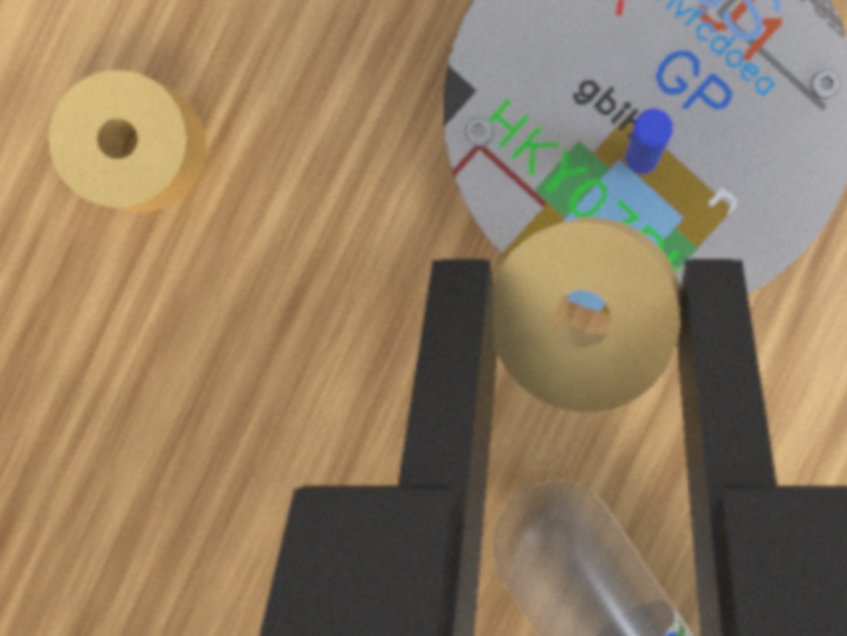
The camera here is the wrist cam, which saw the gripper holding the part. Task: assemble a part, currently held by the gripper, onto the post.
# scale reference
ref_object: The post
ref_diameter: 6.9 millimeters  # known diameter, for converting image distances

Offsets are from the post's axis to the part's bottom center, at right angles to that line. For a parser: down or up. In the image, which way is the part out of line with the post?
down
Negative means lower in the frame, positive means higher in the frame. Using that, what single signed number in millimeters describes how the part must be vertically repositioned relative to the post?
+31.7 mm
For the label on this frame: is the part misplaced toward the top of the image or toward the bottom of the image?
Bottom
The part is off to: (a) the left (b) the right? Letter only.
a
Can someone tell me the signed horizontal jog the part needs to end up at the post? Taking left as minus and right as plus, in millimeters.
+10.9 mm
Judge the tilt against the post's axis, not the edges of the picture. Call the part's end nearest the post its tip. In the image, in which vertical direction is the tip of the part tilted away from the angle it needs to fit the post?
Up
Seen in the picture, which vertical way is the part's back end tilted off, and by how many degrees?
Down, 9.6°
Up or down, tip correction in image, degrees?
Down 9.6°
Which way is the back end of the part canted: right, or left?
It's canted left.
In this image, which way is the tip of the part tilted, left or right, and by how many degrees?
Right, 10.1 degrees
